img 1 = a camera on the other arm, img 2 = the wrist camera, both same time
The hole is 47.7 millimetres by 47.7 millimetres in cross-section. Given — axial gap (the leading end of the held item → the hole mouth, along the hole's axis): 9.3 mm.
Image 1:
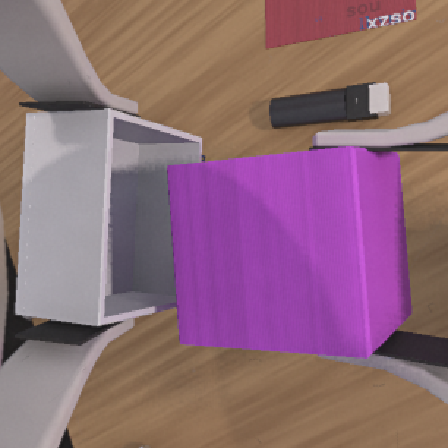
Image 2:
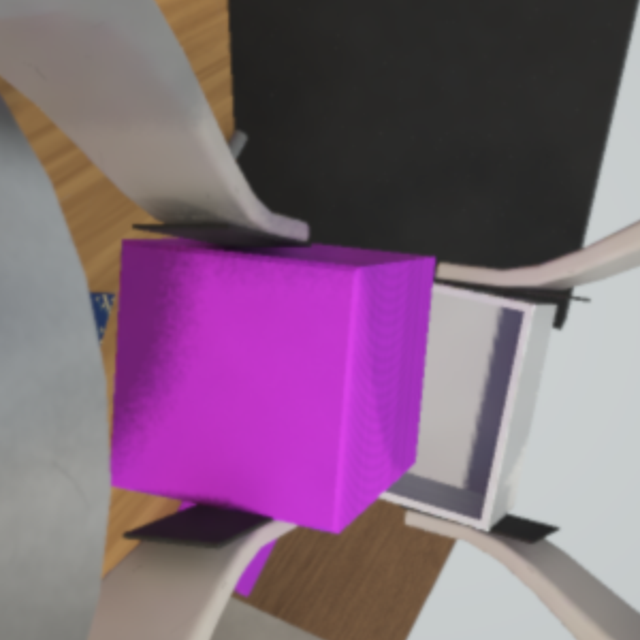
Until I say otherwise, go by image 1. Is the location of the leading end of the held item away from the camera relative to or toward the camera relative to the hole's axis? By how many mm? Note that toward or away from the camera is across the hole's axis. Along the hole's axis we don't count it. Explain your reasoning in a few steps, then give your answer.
Image 1: leading end at (213, 245), hole at (158, 218)
Image 2: leading end at (329, 346), hole at (403, 391)
Let g be the gap along the axis, d the offset away from image 1's camera, and s the offset downward in image 1
s ≈ 6.8 mm
In image 1 it looks 16.1 mm out along the axis: 0.87 g + 0.5 d - 0.01 s = 16.1
In image 2 it looks 13.7 mm out along the axis: 0.36 g + 0.82 d - 0.44 s = 13.7
Solving: g = 9.2 mm, d = 16.3 mm
Answer: away, 16.3 mm
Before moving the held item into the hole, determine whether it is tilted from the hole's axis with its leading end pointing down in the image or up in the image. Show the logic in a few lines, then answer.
Leading end at (213, 245)
30 mm back along its center line: (314, 243)
If it were straight, that would be at (316, 251)
The difference has a component of 8.7 px up in the image
At about 3.82 px/mm, that's 8.7 / 3.82 = 2.3 mm
Its back end leans asin(2.3 / 30) = 4° that way, so its leading end points down in the image
Answer: down
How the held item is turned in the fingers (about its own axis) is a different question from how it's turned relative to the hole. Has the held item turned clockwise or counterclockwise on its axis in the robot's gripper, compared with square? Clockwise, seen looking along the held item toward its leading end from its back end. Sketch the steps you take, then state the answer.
Across its leading end, its midline runs from (207, 169) to (218, 321)
Square in the fingers, that would run from (204, 170) to (222, 319)
So it's rolled about 6° clockwise
Answer: clockwise
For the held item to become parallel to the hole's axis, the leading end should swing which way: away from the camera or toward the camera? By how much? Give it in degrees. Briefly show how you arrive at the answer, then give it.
If it were straight, the held item would be seen about 66° from end-on
It's seen about 61° from end-on
Its back end leans 66 - 61 = 5° toward the camera, so its leading end points away from the camera
Answer: toward, 5 degrees
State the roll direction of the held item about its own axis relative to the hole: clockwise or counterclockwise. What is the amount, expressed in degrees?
counterclockwise, 5 degrees
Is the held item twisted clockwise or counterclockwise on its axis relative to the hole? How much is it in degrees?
counterclockwise, 5 degrees
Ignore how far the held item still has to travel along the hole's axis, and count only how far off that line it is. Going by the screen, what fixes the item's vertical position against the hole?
Bring it higher
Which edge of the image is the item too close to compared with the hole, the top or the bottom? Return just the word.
bottom
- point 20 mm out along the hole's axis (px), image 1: (226, 220)
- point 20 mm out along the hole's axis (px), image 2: (370, 399)
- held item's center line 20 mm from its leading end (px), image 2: (293, 359)
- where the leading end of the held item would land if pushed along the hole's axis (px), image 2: (346, 345)
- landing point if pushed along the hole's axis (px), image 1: (184, 243)
